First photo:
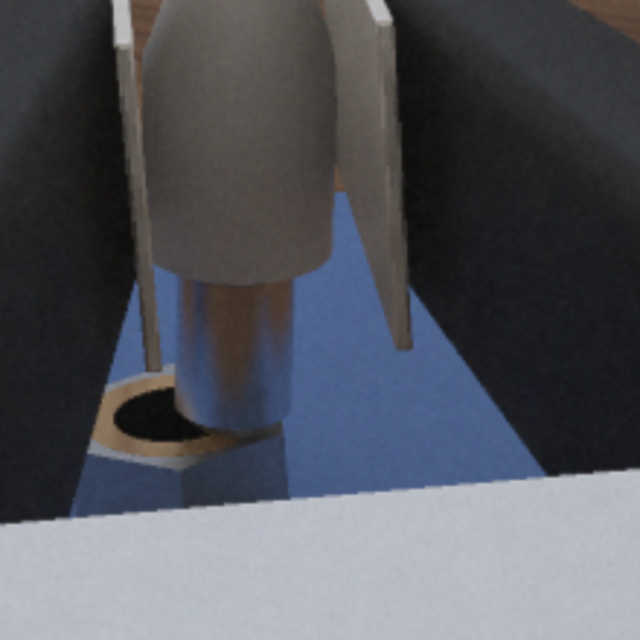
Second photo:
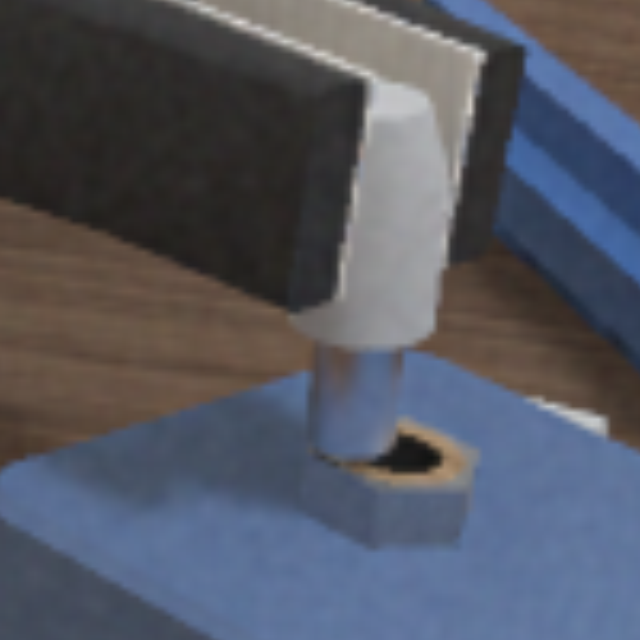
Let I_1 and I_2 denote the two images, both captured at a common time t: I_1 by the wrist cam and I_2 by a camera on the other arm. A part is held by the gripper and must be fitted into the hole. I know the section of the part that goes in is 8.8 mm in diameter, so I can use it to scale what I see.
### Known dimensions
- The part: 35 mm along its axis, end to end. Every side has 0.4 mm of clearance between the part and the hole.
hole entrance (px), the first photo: (175, 414)
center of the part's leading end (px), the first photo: (232, 418)
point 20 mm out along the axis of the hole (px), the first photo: (153, 167)
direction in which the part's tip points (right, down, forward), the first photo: [0.00, 0.96, 0.29]
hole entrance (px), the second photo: (395, 452)
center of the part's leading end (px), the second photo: (349, 449)
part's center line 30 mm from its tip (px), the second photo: (375, 156)
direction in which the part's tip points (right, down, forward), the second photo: [-0.06, 0.82, 0.57]
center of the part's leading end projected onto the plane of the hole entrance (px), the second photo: (348, 453)
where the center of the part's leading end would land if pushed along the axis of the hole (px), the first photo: (233, 423)
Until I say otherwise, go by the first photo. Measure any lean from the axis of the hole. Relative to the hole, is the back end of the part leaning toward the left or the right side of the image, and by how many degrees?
Toward the right side, 5 degrees
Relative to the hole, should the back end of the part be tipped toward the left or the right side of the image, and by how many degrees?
Toward the left side, 5 degrees
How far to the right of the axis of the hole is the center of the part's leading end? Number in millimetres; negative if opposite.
4.3
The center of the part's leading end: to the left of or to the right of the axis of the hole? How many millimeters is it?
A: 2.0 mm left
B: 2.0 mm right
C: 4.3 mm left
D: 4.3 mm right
D
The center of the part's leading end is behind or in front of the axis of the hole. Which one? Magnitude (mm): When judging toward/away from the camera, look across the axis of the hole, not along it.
in front, 2.4 mm
